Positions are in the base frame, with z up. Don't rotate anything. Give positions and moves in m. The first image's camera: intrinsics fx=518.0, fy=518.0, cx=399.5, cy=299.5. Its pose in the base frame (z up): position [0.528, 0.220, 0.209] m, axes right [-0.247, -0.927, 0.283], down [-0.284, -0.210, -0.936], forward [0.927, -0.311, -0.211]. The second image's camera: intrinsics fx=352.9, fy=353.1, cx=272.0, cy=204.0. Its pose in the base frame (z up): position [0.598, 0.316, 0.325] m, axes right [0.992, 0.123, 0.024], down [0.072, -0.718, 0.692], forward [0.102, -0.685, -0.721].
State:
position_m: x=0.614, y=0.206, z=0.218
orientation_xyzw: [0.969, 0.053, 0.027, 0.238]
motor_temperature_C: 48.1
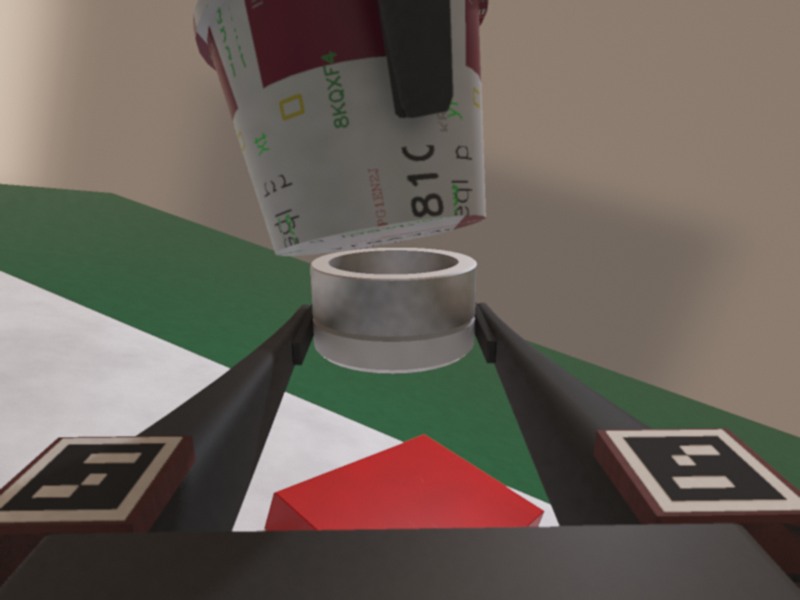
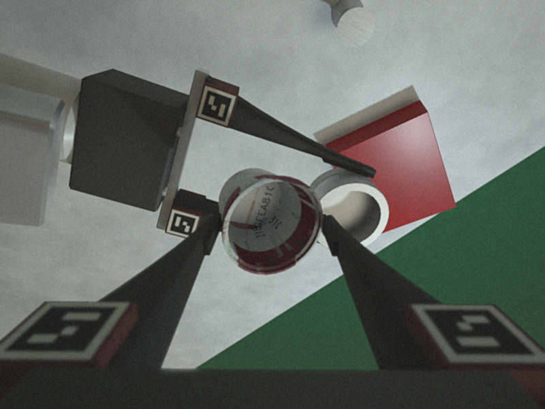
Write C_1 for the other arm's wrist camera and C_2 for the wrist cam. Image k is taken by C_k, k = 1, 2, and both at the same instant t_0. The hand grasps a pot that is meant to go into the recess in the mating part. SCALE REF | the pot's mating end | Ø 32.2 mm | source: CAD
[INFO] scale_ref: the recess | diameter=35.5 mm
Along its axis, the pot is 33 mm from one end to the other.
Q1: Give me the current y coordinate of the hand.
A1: 0.206
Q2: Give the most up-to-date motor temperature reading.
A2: 48.1 C
